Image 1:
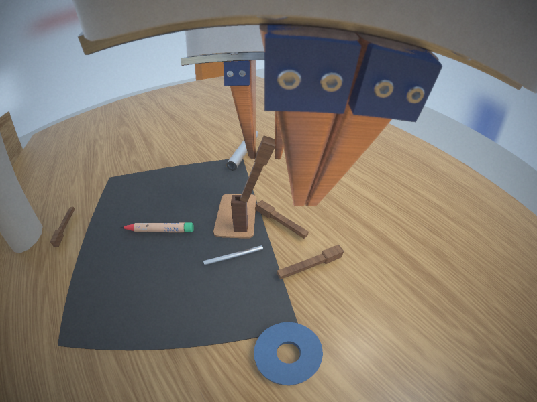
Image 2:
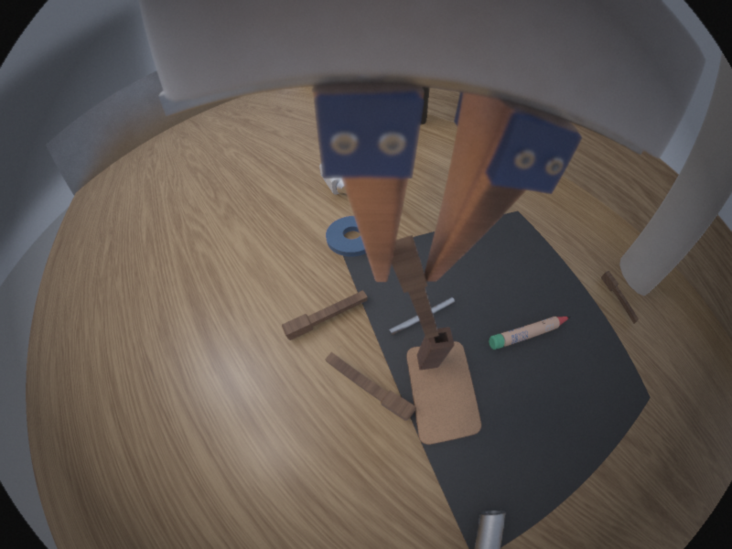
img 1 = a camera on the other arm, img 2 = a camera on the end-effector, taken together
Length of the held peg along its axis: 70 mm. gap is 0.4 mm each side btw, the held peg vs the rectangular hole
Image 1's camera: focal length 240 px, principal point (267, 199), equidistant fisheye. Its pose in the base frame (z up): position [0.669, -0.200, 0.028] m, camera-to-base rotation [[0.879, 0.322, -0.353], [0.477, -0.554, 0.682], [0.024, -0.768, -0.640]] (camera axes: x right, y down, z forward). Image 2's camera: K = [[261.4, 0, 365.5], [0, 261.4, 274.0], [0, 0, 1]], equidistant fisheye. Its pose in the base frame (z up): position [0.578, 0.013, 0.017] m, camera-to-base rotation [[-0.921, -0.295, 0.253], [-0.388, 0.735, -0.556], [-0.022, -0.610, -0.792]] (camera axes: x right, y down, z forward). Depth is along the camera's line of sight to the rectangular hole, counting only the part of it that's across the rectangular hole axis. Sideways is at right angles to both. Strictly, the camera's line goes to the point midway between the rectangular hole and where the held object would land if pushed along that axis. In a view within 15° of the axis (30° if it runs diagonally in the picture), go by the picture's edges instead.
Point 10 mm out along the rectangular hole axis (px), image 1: (238, 190)
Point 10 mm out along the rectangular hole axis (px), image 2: (445, 330)
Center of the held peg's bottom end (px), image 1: (243, 199)
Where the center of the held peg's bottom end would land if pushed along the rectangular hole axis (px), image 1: (243, 200)
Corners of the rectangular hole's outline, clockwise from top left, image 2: (433, 333), (446, 332), (448, 341), (435, 343)
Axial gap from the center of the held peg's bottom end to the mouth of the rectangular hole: 2 mm
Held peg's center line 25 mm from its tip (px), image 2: (424, 310)
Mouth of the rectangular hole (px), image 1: (238, 198)
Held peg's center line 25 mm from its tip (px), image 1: (251, 180)

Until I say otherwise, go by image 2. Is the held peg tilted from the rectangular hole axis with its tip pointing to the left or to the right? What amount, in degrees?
19° right

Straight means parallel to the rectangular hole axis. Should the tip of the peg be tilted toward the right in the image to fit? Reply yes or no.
no
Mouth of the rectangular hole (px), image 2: (440, 337)
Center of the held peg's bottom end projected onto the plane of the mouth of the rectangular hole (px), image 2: (431, 334)
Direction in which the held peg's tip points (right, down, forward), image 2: [0.35, 0.63, 0.69]
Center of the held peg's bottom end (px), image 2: (431, 333)

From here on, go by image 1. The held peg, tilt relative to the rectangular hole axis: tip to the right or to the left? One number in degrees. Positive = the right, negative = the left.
-18

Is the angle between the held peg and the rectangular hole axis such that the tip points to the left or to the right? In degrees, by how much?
18° left

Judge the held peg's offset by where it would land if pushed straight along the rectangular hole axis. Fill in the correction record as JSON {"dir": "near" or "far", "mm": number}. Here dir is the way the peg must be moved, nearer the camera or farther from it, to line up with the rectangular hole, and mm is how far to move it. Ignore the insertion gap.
{"dir": "far", "mm": 4}

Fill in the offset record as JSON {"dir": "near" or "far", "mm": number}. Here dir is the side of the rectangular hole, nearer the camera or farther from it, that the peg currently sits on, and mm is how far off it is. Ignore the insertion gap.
{"dir": "near", "mm": 4}
